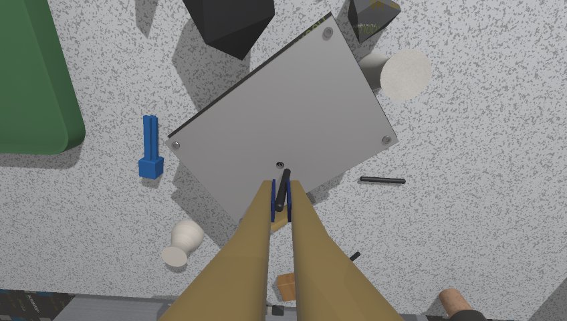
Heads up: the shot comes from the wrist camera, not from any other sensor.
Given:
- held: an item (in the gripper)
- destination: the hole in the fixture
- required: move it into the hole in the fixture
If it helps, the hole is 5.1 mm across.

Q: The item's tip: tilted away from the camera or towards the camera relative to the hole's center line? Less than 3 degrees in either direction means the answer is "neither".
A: neither

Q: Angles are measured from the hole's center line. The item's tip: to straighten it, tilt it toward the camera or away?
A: Away, by 2°.

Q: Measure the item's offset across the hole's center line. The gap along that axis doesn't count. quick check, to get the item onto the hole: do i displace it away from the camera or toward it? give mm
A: toward the camera, 1.9 mm

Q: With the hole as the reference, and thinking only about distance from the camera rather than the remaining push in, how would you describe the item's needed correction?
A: Closer to the camera

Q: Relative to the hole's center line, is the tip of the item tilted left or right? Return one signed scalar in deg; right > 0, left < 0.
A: 4
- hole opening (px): (280, 165)
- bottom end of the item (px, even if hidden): (287, 171)
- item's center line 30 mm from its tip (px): (280, 197)
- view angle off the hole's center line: 24 degrees
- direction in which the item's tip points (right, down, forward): [0.13, -0.41, 0.90]
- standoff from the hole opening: 3.6 mm
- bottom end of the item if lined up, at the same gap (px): (279, 167)
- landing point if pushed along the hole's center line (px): (287, 169)
